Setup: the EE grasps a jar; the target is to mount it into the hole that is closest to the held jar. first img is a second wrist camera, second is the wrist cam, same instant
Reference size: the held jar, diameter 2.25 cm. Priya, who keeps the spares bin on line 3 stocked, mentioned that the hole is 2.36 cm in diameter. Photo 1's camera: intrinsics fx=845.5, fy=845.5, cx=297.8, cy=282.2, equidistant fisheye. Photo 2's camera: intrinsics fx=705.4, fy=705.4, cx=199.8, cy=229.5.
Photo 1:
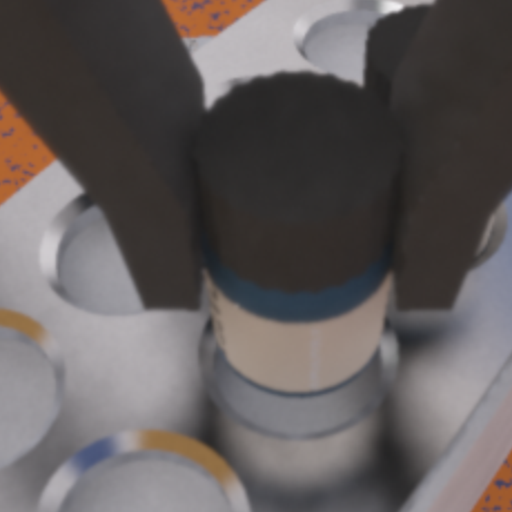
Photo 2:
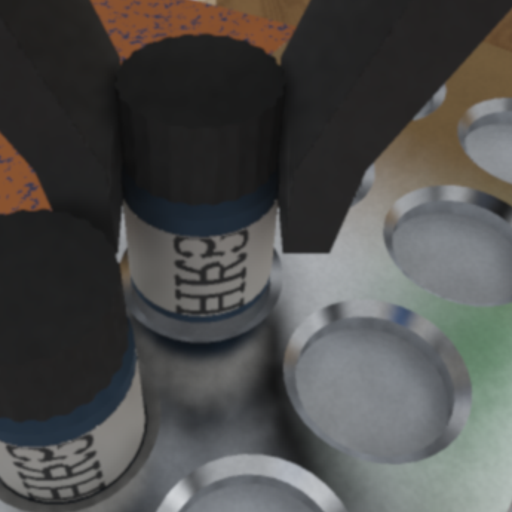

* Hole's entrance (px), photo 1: [297, 350]
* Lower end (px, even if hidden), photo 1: [298, 330]
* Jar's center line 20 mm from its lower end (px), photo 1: [298, 243]
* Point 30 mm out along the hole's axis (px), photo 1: [297, 202]
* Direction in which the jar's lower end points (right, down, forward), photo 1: [0.00, 0.56, 0.83]
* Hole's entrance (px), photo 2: [200, 271]
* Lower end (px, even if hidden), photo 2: [200, 275]
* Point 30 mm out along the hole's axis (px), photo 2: [200, 133]
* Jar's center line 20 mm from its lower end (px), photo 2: [200, 182]
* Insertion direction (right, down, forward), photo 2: [0.00, 0.66, 0.75]
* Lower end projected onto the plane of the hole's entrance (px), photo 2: [200, 282]
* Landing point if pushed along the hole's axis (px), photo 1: [298, 337]
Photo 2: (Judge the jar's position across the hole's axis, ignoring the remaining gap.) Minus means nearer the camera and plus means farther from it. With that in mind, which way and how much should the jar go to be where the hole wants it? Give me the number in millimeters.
+2.1 mm
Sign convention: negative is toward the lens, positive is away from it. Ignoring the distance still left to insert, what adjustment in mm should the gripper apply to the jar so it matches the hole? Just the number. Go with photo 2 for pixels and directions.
2.1
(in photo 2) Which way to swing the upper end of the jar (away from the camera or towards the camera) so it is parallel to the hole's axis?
Towards
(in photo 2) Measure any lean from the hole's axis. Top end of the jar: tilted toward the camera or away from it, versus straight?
Away
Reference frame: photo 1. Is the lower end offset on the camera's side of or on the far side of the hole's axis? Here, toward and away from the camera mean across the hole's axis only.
Far side
